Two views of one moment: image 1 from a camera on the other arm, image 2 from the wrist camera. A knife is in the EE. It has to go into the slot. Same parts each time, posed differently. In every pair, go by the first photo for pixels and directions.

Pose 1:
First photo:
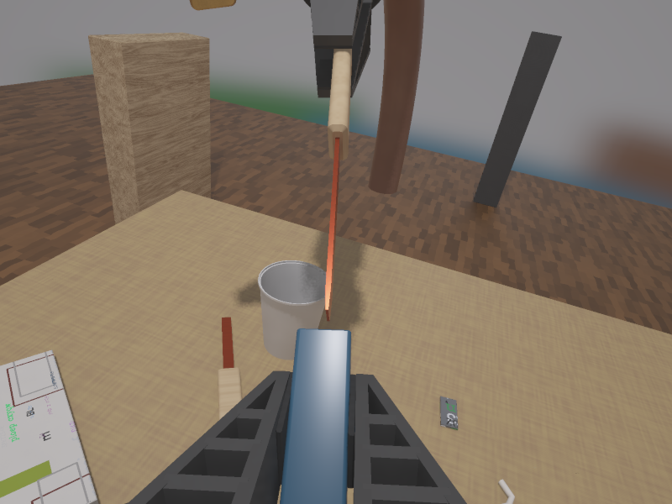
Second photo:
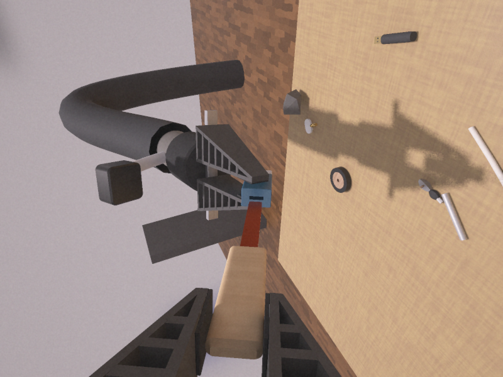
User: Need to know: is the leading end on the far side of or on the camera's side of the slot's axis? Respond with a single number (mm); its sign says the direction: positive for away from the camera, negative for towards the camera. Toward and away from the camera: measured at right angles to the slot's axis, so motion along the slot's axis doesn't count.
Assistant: 0.0
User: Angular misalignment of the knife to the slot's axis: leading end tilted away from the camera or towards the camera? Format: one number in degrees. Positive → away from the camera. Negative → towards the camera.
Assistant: 0
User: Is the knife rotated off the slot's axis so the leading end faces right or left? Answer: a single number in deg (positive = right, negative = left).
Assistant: 0
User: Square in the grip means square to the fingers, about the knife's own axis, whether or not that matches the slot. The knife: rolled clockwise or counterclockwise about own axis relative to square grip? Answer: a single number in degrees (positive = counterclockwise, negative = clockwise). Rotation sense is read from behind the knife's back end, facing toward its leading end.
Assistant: 0
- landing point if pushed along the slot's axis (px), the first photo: (326, 342)

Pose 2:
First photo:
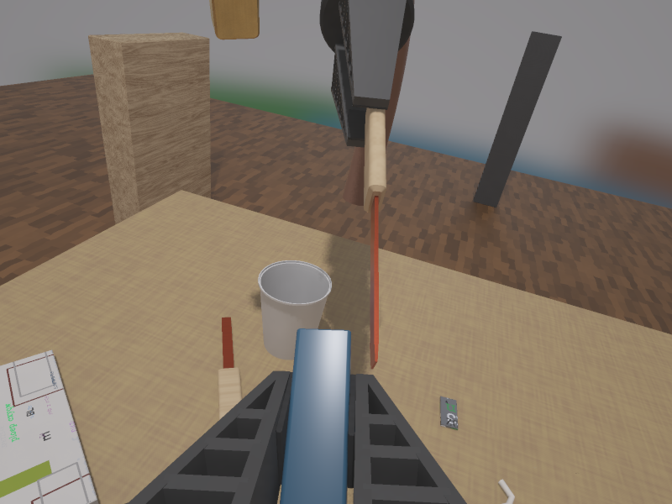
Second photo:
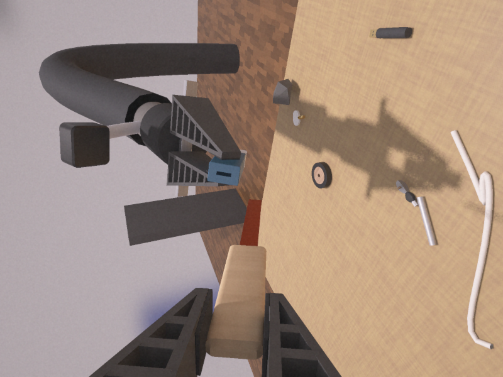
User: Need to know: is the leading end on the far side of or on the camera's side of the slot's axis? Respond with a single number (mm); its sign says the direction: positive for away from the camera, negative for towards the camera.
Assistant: 26.7
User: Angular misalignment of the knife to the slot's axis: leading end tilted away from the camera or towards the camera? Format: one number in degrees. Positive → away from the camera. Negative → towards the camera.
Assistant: 0
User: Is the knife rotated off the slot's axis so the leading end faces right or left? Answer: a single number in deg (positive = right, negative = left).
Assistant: 0
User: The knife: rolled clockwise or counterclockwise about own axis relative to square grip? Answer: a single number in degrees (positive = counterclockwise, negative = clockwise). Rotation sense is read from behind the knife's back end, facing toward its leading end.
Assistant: 0
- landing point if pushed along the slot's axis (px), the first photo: (374, 369)

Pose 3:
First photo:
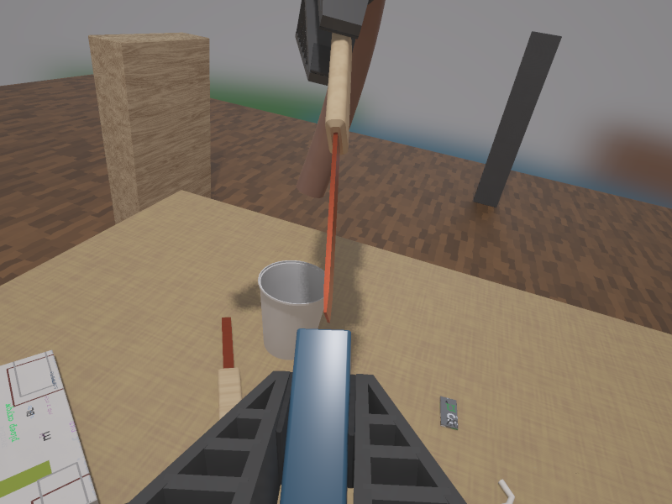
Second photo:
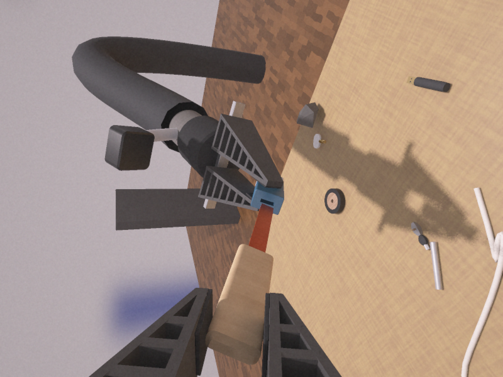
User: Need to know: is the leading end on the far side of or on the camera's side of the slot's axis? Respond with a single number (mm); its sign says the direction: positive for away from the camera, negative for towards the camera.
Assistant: 0.5
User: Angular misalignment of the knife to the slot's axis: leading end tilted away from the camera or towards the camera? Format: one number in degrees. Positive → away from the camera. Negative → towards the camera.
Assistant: 3
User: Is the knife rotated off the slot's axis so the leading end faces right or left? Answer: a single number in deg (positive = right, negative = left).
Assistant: 0
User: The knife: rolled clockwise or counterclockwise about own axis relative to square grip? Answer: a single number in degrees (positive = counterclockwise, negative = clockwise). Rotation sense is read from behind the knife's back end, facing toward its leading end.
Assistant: -19
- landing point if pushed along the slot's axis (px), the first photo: (325, 343)
